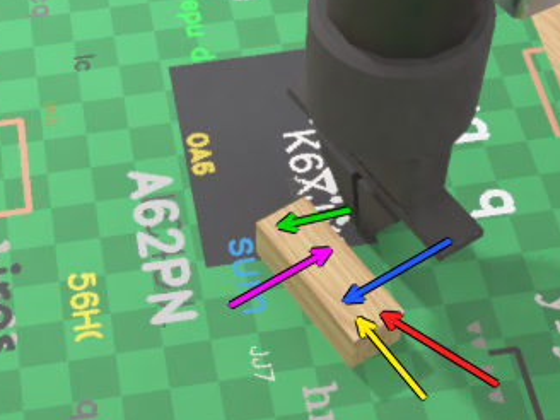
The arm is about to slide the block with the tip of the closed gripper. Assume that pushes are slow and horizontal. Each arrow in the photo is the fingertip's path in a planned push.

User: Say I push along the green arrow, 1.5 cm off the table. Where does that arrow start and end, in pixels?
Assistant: From [348, 210] to [280, 225]

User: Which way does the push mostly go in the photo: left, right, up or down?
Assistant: left

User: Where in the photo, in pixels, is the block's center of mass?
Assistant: [327, 280]

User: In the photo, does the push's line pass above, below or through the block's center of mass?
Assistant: Above it

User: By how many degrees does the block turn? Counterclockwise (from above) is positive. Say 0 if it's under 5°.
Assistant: 31
